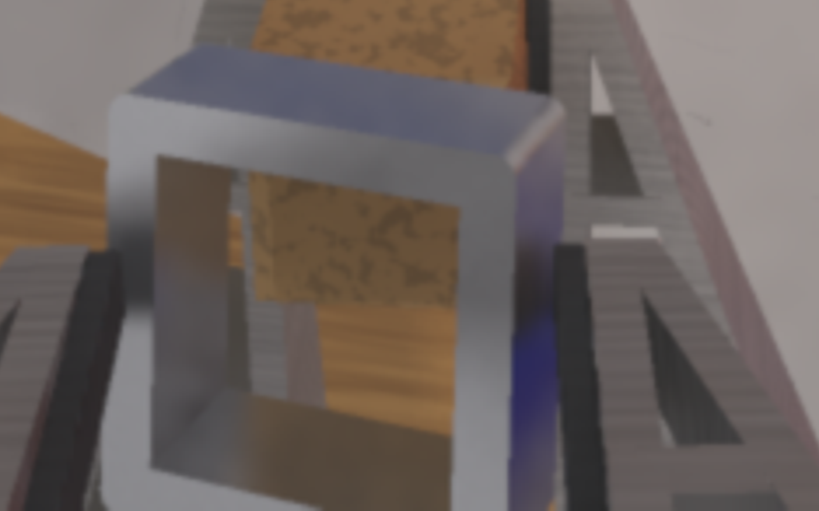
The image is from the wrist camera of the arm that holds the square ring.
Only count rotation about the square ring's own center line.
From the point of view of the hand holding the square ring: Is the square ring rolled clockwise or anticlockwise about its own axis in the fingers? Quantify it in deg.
Clockwise, 3°
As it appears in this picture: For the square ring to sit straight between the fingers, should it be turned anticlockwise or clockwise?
Anticlockwise
